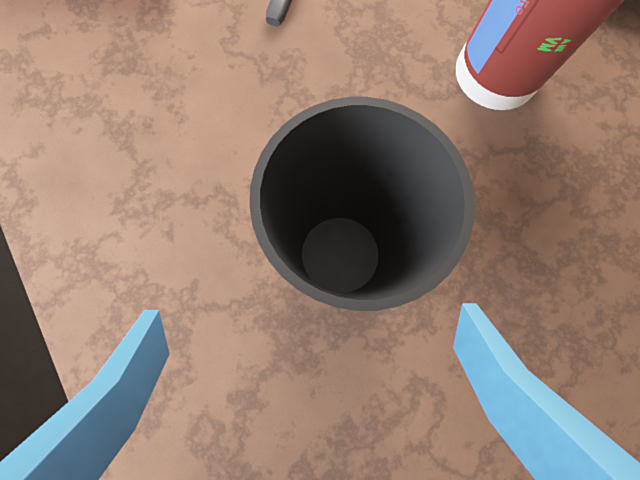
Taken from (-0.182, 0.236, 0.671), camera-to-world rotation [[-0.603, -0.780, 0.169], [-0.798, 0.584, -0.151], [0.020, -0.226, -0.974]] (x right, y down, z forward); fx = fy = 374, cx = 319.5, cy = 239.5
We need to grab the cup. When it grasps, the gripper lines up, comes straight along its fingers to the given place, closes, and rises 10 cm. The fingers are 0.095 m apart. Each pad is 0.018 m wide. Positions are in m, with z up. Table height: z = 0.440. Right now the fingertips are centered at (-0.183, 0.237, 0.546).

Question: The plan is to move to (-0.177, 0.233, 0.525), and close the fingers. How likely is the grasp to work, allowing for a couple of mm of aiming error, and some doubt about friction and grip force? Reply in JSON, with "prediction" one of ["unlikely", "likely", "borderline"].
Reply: {"prediction": "unlikely"}

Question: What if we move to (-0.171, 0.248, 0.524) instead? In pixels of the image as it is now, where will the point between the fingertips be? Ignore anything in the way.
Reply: (269, 321)

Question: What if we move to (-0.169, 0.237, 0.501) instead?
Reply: (293, 302)

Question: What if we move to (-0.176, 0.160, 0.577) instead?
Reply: (518, 138)

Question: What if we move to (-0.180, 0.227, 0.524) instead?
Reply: (327, 307)

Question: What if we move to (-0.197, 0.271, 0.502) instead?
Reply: (266, 407)

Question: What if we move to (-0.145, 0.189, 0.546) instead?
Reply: (354, 161)

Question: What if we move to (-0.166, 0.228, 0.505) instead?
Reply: (304, 284)

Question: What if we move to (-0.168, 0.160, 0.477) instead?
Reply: (408, 218)
